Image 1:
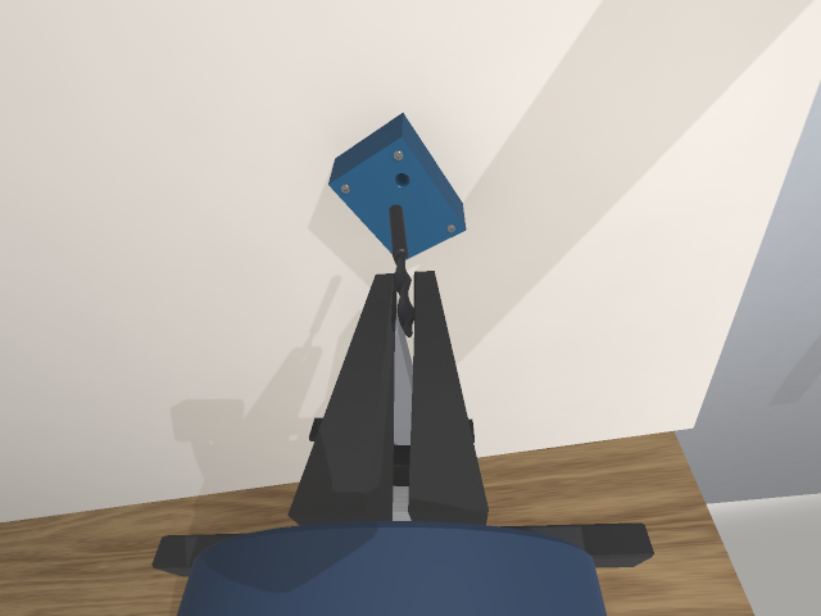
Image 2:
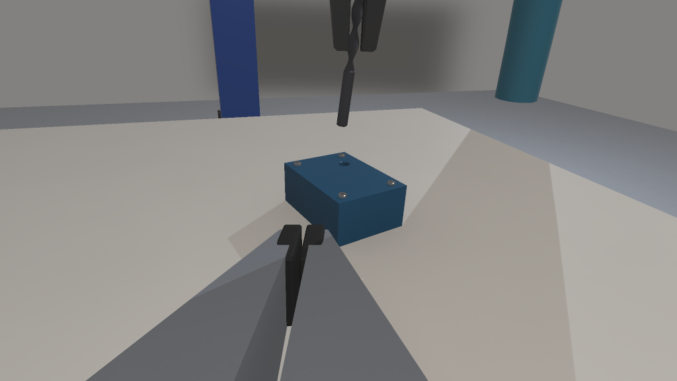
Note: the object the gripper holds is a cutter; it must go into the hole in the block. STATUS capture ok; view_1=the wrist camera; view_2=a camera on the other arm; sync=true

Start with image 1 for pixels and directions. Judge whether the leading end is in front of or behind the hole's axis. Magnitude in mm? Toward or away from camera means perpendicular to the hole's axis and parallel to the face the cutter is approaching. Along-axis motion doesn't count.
0.3 mm behind
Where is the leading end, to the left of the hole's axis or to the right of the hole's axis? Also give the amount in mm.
1.9 mm left
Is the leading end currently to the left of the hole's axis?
yes
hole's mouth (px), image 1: (401, 180)
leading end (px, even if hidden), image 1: (395, 209)
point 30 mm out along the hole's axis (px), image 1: (399, 221)
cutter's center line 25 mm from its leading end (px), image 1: (399, 249)
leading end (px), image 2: (341, 125)
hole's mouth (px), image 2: (343, 163)
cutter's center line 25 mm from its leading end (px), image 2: (348, 77)
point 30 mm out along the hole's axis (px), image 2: (345, 110)
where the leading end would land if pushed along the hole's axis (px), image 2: (340, 163)
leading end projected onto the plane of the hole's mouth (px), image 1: (397, 180)
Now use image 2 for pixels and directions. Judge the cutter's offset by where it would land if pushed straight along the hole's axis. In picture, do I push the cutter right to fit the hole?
Yes
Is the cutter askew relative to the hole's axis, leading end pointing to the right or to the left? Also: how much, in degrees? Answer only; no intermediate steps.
5° left
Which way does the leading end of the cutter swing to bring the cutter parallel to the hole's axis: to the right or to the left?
right
